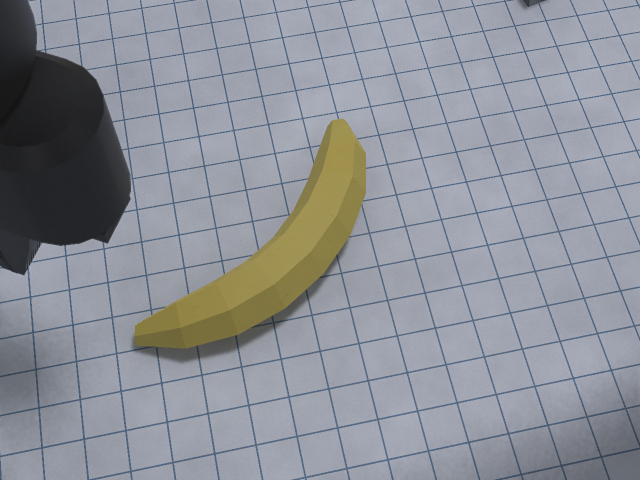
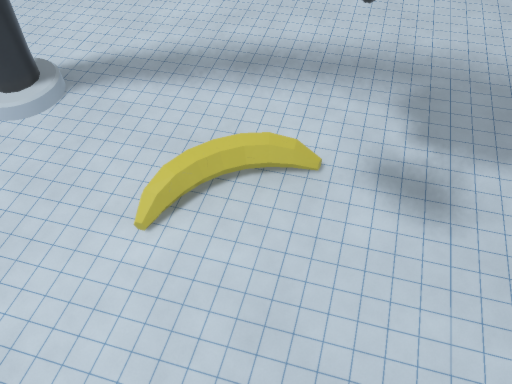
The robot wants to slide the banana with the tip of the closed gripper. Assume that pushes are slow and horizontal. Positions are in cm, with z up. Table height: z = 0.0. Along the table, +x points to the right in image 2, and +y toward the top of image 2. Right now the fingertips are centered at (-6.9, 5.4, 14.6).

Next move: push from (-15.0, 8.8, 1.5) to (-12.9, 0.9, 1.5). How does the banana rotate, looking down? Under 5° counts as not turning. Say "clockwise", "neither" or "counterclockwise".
clockwise
